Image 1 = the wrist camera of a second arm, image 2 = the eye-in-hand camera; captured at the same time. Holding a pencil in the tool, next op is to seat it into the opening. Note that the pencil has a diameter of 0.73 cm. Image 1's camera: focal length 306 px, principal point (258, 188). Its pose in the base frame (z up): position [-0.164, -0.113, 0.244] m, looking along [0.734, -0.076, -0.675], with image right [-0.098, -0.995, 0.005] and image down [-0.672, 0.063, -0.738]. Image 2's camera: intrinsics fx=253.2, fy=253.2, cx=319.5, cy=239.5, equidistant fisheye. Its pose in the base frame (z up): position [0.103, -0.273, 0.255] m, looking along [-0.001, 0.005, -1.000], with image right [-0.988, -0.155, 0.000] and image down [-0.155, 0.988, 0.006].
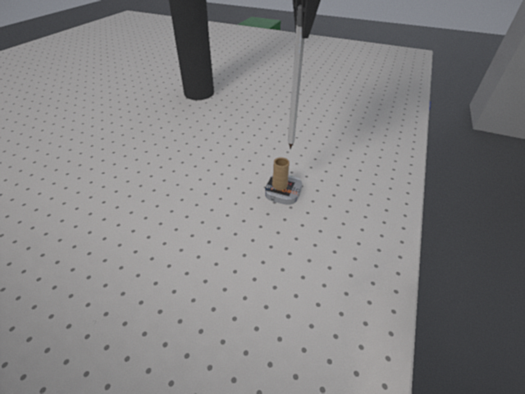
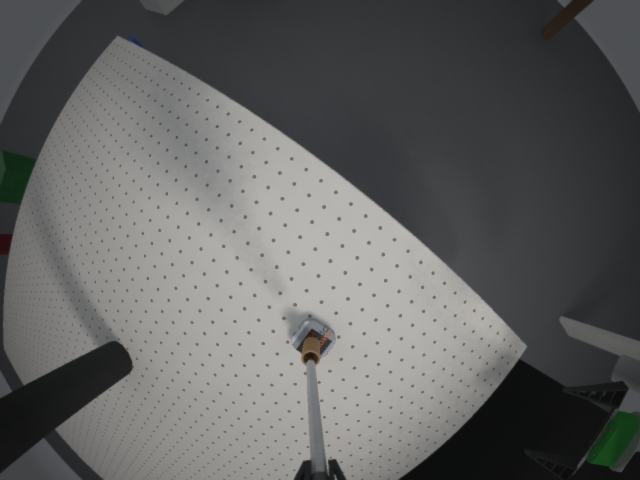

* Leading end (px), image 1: (290, 149)
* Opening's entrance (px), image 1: (281, 161)
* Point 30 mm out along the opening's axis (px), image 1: (283, 138)
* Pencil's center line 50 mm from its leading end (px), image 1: (294, 107)
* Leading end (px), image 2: (310, 357)
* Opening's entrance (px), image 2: (310, 358)
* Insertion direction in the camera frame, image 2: [0.00, -0.01, 1.00]
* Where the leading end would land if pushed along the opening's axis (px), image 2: (310, 350)
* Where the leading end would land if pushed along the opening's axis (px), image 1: (289, 160)

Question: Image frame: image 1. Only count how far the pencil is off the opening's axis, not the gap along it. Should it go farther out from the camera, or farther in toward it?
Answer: Farther in toward the camera, 3 mm.

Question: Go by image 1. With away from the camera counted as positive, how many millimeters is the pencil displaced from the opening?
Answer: 3 mm

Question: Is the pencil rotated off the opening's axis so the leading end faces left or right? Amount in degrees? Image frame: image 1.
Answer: 0 degrees

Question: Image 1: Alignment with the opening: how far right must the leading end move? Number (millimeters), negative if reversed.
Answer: -8

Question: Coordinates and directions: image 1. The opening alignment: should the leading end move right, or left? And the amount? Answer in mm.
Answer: Left, 8 mm

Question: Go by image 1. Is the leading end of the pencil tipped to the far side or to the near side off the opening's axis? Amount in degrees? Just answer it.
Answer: Far side, 4 degrees

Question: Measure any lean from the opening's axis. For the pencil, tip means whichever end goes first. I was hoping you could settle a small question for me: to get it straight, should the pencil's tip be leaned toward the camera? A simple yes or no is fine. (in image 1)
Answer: Yes
